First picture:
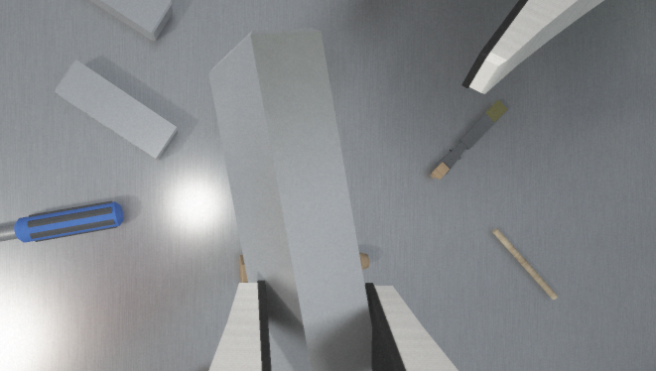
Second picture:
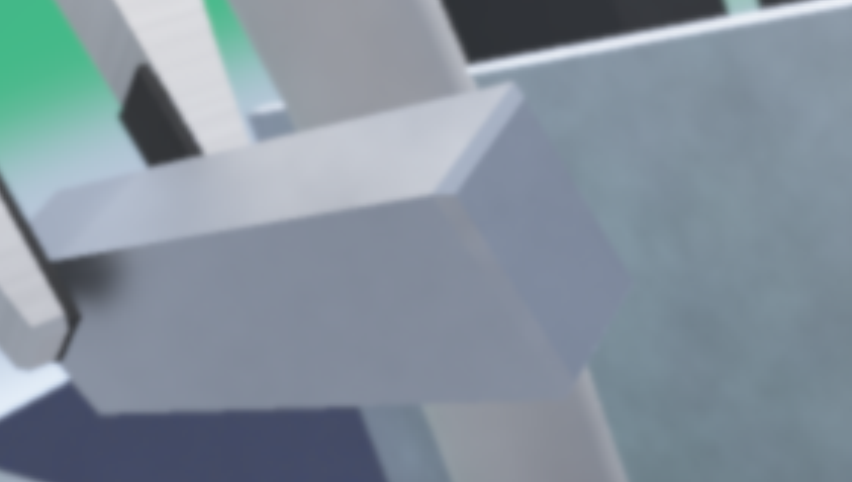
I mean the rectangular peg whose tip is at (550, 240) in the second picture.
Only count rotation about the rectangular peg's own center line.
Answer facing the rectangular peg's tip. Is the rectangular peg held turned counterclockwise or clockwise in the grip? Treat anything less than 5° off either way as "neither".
Counterclockwise

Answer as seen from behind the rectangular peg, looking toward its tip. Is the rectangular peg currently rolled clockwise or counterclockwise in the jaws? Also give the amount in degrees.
Clockwise, 22.4°

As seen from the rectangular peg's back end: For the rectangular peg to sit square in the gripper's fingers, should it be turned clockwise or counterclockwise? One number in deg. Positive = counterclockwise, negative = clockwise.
22.4

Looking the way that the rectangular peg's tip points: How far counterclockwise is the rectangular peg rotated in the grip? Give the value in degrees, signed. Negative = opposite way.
-22.4

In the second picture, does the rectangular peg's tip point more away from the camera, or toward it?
Toward
